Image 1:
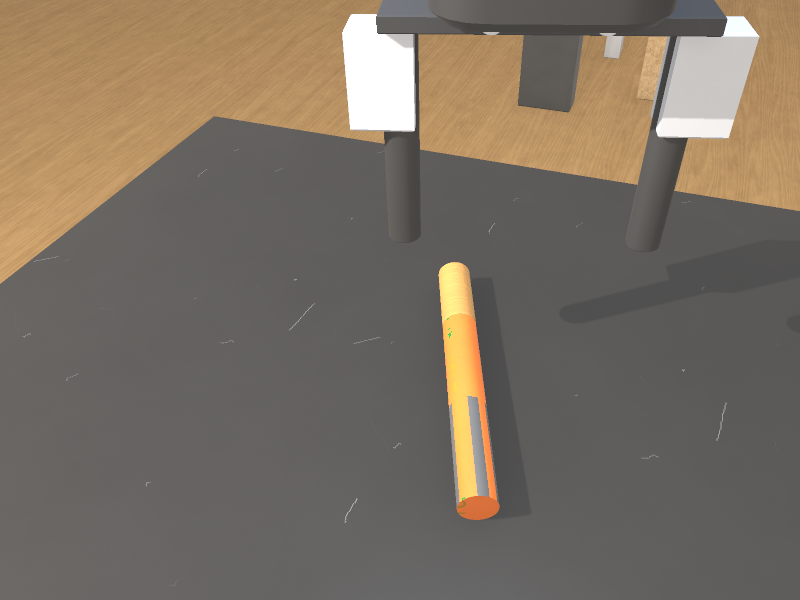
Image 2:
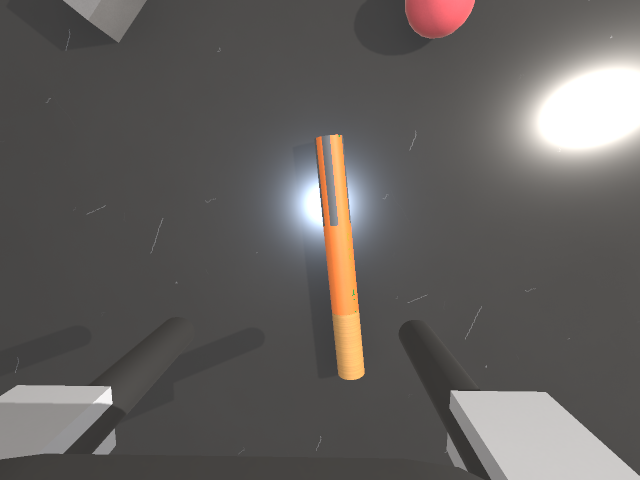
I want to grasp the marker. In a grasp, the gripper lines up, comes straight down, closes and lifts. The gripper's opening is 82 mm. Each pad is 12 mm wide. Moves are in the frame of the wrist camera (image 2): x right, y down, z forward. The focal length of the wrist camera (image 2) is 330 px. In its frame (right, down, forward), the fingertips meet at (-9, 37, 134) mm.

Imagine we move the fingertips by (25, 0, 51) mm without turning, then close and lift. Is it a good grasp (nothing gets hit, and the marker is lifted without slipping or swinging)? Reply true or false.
false

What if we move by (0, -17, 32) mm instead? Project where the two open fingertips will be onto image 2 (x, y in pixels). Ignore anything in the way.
(220, 280) and (383, 281)

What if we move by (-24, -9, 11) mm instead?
(149, 304) and (336, 306)
